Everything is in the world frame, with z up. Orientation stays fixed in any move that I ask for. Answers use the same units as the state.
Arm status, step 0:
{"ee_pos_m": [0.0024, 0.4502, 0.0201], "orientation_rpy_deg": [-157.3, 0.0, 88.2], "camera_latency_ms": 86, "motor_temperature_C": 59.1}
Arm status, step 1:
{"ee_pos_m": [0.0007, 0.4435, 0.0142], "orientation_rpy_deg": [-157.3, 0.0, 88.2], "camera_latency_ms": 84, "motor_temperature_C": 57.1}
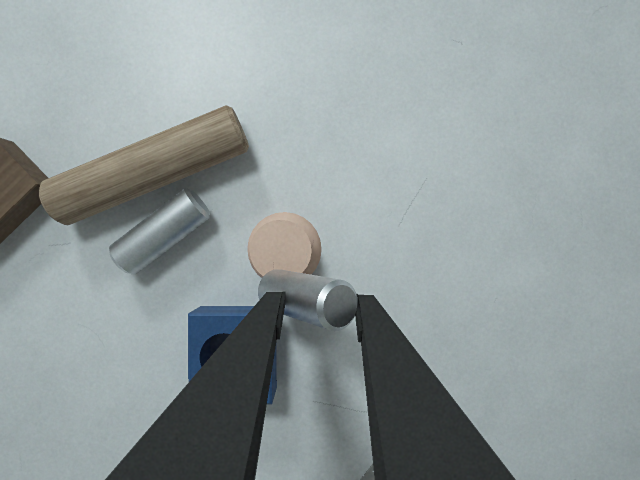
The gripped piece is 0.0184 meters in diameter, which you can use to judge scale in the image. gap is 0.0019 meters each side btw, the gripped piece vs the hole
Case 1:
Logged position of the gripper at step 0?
[0.0024, 0.4502, 0.0201]
